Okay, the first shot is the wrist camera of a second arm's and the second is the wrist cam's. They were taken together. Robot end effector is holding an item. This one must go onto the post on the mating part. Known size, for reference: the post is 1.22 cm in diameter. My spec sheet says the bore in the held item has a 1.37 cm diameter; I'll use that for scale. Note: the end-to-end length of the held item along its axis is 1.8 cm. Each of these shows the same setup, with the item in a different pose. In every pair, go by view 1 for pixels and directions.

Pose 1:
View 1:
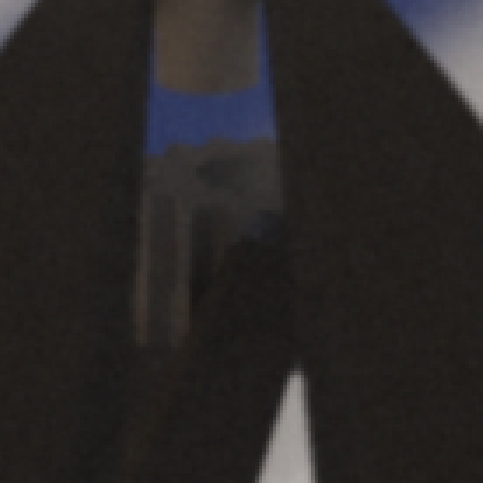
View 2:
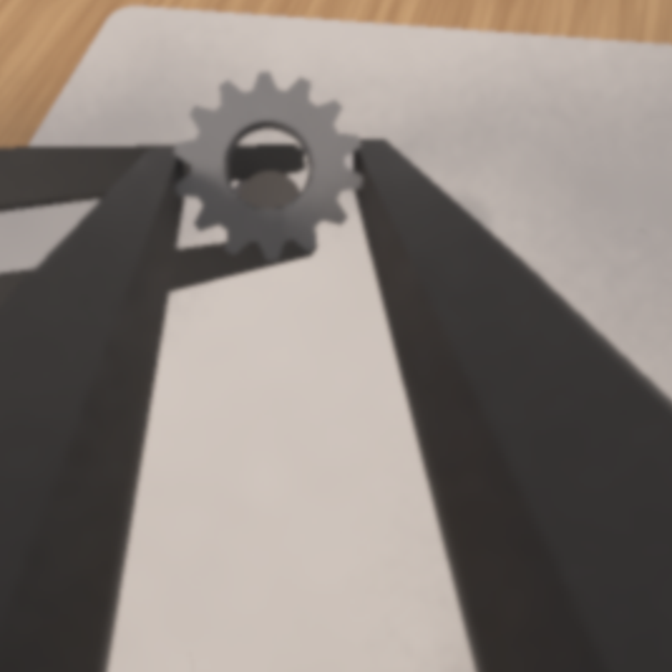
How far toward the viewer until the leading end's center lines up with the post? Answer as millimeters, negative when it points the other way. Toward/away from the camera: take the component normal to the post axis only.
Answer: 0.3

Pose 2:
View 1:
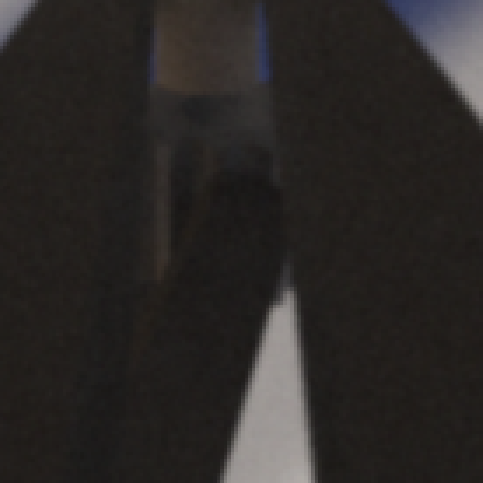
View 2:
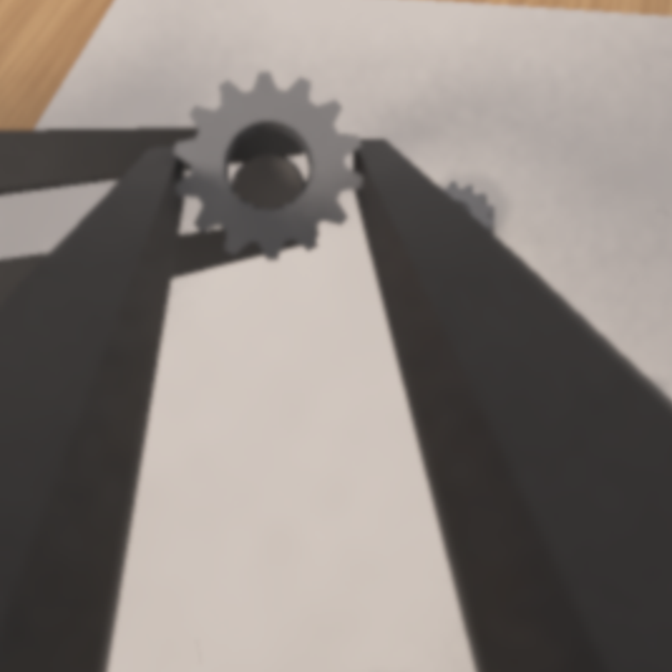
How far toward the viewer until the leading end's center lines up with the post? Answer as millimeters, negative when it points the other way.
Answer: 0.6

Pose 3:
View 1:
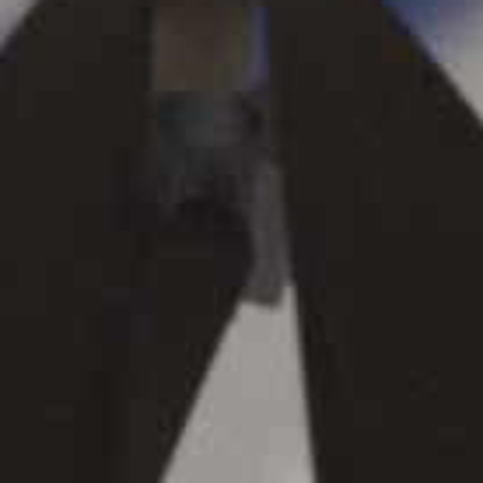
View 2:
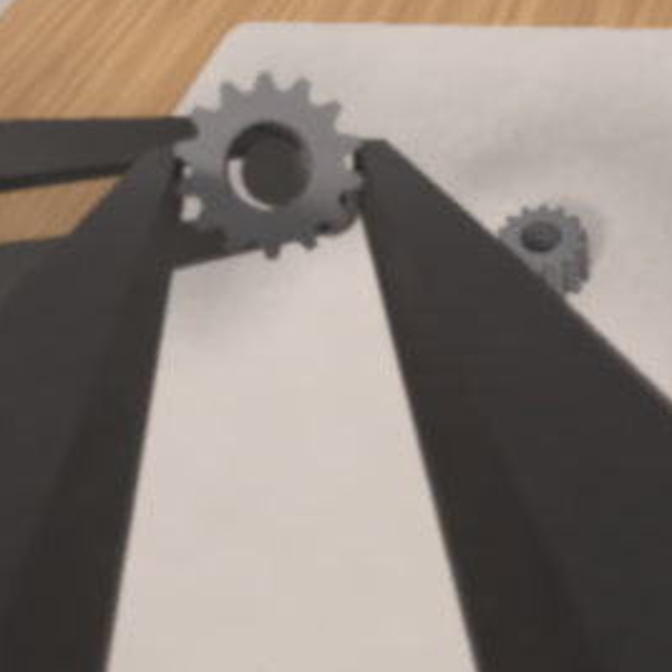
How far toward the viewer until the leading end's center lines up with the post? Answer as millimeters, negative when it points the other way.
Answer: -0.2

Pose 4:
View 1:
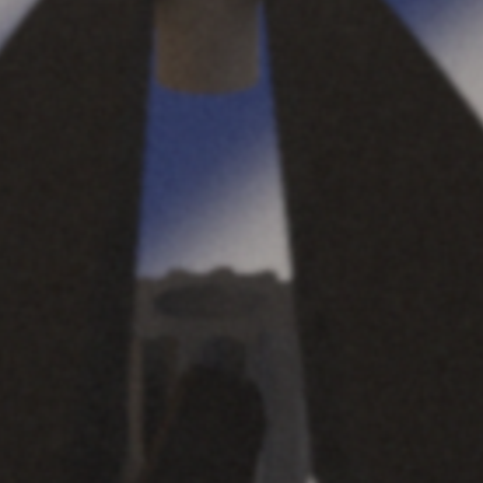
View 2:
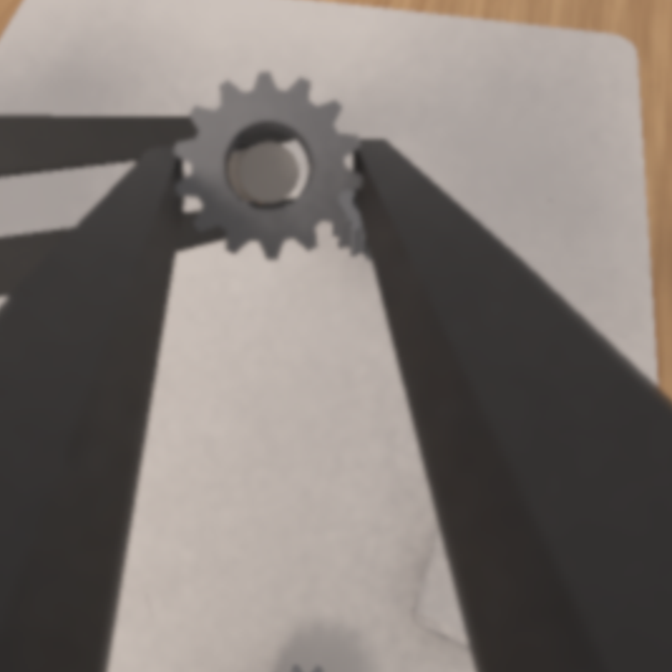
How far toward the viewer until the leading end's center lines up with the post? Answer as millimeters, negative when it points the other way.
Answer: -4.3

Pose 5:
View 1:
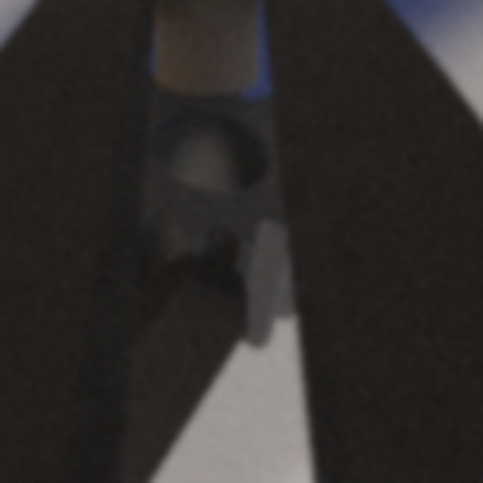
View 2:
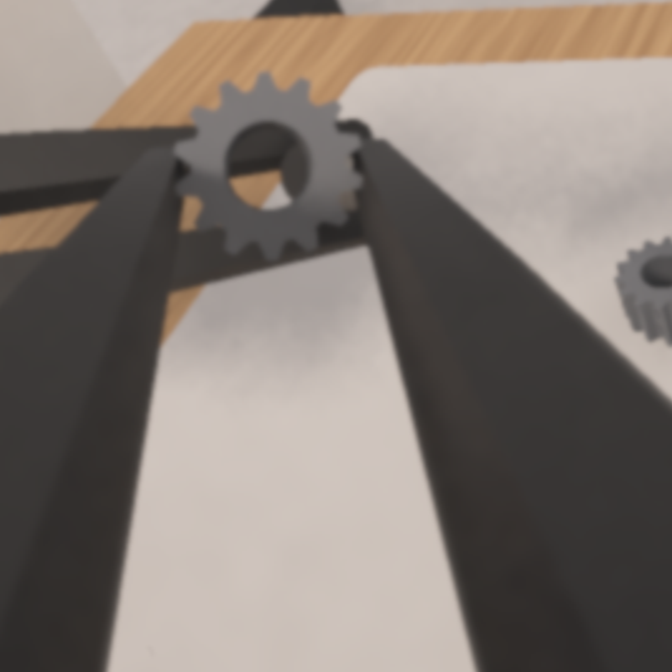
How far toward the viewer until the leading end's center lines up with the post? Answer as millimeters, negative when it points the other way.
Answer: -5.7
